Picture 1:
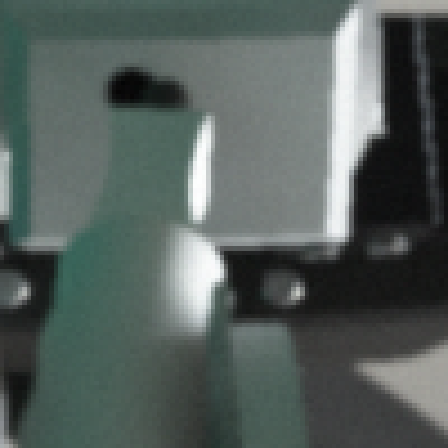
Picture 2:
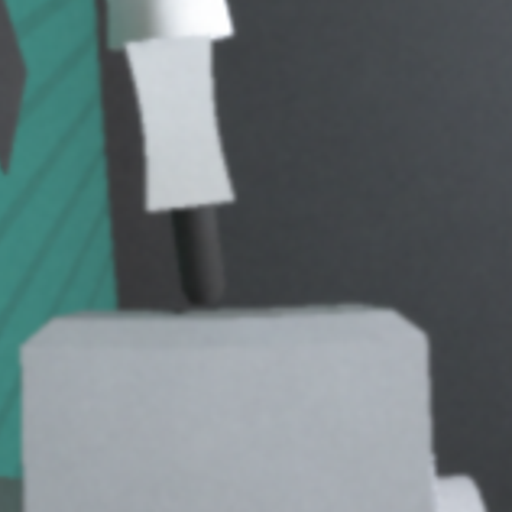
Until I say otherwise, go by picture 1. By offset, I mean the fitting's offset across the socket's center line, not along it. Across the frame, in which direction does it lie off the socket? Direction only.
right

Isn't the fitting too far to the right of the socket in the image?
Yes

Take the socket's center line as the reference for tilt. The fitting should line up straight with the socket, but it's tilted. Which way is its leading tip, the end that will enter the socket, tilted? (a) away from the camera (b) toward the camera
b

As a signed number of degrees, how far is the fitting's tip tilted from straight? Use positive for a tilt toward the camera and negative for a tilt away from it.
+9°

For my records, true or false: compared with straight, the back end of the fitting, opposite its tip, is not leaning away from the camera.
False

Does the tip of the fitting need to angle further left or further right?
Further left

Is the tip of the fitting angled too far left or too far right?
Too far right
